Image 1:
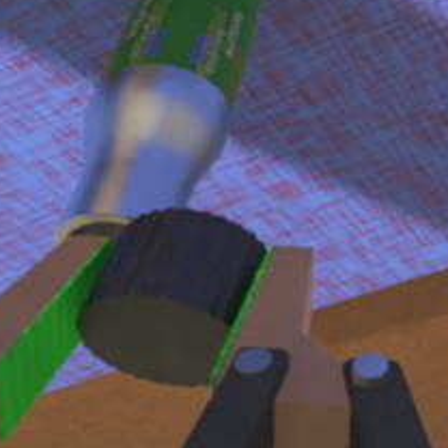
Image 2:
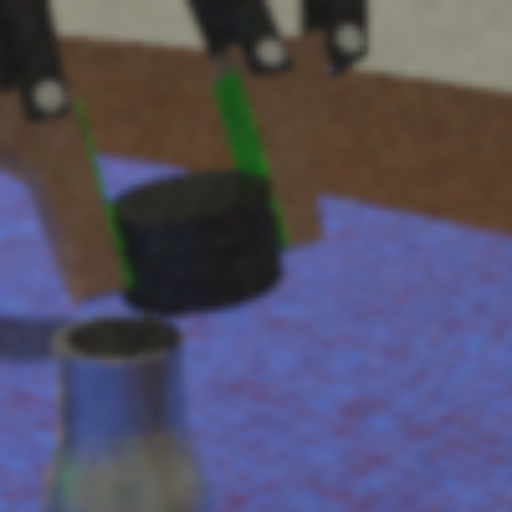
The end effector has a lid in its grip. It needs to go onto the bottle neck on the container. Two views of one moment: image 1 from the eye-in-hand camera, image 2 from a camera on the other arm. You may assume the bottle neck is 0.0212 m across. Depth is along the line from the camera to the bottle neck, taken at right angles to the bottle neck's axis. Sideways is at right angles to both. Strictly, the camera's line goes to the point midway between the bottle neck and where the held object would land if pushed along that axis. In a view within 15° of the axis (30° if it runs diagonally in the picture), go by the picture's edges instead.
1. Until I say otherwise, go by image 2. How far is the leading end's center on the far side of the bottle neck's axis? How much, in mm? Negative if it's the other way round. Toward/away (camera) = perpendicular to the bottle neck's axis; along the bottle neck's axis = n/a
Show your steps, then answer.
Image 2: leading end at (202, 285), bottle neck at (118, 335)
Image 1: leading end at (198, 257), bottle neck at (114, 249)
Let g be the gap along the axis, d the offset away from image 2's camera, and s the offset to the right in image 2
s ≈ 14.1 mm
In image 2 it looks 7.7 mm out along the axis: 0.93 g + 0.36 d - 0.01 s = 7.7
In image 1 it looks -1.4 mm out along the axis: 0.85 g - 0.52 d - 0.02 s = -1.4
Solving: g = 4.7 mm, d = 9.8 mm
Answer: 9.8
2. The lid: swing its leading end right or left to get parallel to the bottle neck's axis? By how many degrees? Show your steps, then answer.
Leading end at (202, 285)
10 mm back along its center line: (192, 229)
If it were straight, that would be at (201, 228)
The difference has a component of 8.5 px left
At about 6.11 px/mm, that's 8.5 / 6.11 = 1.4 mm
Its rear end leans asin(1.4 / 10) = 8° that way, so its leading end points right
Answer: left, 8°
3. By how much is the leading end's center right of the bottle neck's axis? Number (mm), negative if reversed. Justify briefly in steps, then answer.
Leading end at (202, 285), bottle neck at (118, 335)
Gap along the axis ≈ 4.6 mm
Pushed straight on, it lands at (203, 311)
Its miss has a component of 85.9 px right
Scale that way ≈ 6.08 px/mm
Offset = 85.9 / 6.08 = 14.1 mm
Answer: 14.1
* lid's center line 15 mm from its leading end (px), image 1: (165, 337)
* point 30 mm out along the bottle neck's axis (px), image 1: (52, 424)
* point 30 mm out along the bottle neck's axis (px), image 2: (109, 155)
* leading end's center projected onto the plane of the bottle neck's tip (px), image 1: (204, 234)
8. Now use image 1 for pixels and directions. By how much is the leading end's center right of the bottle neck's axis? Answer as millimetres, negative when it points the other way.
14.4
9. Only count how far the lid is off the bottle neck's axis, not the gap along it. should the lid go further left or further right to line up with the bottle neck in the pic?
further left
